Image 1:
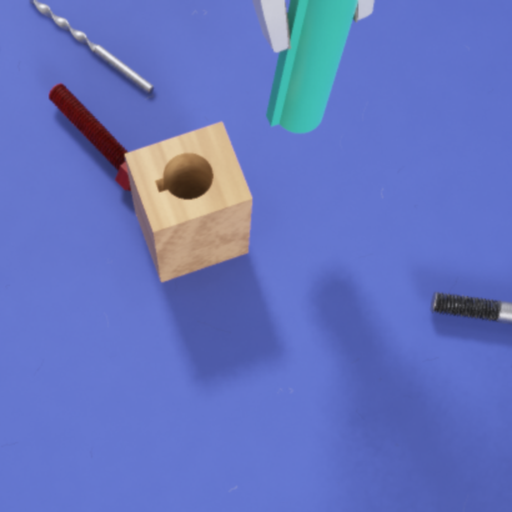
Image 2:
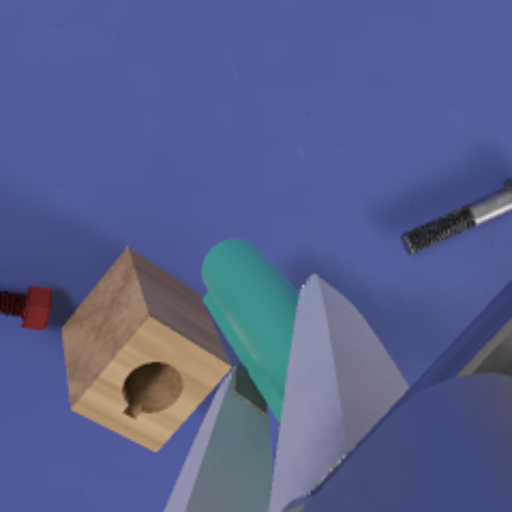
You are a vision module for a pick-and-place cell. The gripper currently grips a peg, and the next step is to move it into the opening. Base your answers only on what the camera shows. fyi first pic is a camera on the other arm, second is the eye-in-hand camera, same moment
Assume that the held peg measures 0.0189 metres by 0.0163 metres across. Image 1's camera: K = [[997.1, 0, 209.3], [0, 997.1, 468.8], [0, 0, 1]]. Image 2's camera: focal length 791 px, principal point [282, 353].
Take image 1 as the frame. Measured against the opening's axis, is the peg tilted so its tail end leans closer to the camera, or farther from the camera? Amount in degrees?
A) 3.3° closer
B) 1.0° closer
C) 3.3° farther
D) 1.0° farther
C
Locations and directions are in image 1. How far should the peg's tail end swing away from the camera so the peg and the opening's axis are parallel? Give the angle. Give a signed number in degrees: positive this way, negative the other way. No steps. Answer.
-3.3
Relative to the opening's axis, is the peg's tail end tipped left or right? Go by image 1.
Right
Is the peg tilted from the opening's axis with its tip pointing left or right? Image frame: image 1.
Left
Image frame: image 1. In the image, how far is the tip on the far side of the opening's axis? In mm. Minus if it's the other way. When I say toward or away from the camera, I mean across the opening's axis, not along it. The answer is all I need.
+22.3
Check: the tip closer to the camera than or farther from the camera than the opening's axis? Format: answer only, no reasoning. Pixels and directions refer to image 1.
Farther
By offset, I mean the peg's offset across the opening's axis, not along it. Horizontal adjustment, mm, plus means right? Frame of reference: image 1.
-34.9 mm
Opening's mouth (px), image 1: [188, 176]
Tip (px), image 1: [297, 112]
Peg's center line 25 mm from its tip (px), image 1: [310, 65]
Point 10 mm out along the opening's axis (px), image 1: [187, 161]
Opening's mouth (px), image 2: [153, 388]
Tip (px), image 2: [232, 268]
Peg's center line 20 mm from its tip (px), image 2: [255, 297]
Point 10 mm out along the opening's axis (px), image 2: [158, 408]
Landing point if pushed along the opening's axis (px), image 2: [229, 262]
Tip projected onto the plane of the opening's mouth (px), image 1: [297, 118]
